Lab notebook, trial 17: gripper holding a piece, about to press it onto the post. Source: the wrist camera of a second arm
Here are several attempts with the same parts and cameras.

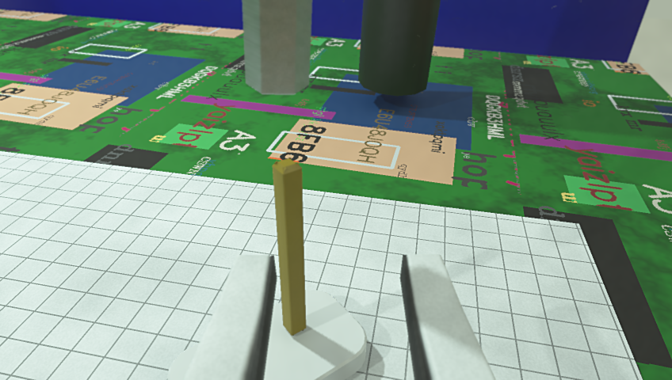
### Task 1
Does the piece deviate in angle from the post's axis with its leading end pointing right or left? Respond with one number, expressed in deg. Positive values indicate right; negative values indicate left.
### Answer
-2.8

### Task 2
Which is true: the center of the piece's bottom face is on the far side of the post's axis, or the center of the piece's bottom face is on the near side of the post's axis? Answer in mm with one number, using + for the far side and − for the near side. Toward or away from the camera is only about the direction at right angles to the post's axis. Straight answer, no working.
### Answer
-7.7

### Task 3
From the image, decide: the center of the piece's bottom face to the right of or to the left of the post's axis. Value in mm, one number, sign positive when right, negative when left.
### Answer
-1.4

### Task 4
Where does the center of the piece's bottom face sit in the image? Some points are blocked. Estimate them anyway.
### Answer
x=277, y=84

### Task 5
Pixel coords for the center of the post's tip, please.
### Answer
x=286, y=162

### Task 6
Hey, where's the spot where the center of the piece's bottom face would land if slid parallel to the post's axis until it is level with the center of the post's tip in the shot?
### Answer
x=282, y=176

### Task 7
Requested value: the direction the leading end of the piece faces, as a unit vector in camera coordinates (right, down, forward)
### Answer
[-0.07, 0.84, 0.54]

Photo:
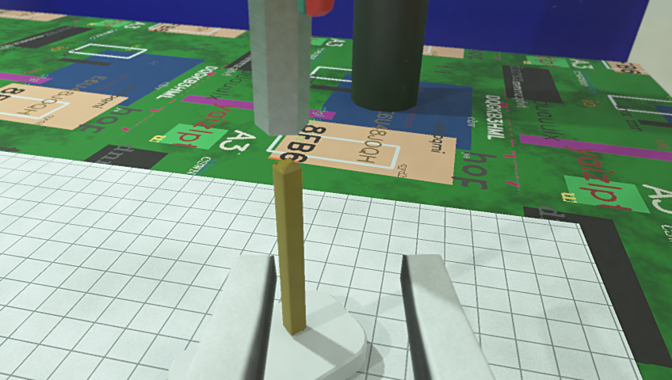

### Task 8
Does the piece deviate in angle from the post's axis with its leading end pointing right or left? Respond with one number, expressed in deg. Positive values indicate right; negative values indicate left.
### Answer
-1.9

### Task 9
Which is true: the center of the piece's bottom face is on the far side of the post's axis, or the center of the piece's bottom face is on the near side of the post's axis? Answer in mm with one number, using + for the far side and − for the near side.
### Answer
+3.8

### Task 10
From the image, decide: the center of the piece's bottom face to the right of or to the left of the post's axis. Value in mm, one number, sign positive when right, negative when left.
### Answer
-0.8

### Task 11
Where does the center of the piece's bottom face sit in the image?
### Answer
x=282, y=124

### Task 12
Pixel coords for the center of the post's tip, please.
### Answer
x=286, y=162

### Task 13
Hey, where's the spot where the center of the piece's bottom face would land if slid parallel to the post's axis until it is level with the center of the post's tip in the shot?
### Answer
x=283, y=156

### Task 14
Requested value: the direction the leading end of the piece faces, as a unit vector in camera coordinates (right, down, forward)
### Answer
[-0.06, 0.81, 0.59]
